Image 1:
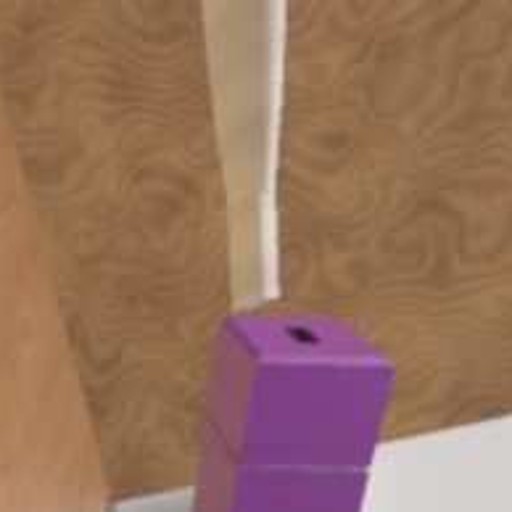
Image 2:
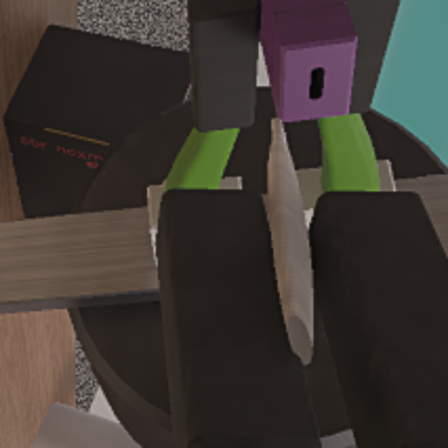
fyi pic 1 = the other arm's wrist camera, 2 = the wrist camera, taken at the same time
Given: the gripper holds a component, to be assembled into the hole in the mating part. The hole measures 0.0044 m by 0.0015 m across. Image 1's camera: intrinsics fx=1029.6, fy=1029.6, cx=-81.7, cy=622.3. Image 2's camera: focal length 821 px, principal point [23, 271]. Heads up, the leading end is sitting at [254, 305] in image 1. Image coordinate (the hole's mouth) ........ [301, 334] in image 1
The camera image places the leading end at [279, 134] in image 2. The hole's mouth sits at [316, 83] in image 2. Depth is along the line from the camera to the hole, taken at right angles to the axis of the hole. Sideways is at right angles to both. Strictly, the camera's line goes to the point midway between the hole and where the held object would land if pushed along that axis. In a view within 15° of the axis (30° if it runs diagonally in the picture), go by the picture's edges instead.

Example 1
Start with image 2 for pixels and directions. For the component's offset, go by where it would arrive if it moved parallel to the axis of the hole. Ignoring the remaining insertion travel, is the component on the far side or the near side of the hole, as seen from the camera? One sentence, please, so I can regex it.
It is on the far side.

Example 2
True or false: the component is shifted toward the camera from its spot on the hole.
False

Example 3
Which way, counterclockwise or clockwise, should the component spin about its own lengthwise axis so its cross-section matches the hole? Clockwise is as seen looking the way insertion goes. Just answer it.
clockwise

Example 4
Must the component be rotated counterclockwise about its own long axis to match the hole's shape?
no

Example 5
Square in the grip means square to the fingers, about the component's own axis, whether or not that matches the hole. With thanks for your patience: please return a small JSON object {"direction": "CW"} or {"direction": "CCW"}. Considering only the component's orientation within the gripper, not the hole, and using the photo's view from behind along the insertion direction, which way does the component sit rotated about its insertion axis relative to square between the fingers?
{"direction": "CCW"}

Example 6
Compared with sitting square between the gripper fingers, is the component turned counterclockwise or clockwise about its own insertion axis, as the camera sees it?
Counterclockwise

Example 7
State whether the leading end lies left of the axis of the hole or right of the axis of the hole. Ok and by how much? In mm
left, 5.0 mm

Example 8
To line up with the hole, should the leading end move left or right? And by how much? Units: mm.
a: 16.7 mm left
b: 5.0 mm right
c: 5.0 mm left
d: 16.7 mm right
b

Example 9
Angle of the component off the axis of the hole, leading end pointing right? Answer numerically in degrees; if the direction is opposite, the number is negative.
1

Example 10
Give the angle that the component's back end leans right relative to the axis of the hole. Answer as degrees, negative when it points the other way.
-1

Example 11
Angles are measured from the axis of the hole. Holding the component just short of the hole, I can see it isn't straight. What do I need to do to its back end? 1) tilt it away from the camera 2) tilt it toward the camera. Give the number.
1

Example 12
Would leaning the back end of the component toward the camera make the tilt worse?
Yes

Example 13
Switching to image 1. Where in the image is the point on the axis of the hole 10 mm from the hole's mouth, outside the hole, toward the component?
[336, 152]

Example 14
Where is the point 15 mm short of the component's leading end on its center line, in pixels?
[243, 19]

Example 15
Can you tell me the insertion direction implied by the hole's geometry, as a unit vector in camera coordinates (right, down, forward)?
[-0.01, 0.88, 0.48]

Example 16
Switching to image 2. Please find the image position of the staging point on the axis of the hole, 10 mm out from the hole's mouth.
[334, 145]

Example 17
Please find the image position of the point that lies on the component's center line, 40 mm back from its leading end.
[298, 326]

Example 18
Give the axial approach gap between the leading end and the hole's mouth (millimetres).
2.5 mm

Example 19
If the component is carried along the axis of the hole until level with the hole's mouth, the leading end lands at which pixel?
[276, 119]

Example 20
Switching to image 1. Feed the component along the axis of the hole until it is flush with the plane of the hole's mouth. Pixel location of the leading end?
[247, 351]

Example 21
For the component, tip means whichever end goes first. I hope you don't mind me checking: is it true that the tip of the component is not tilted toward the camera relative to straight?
No

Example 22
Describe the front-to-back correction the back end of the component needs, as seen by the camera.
Leaning toward the camera
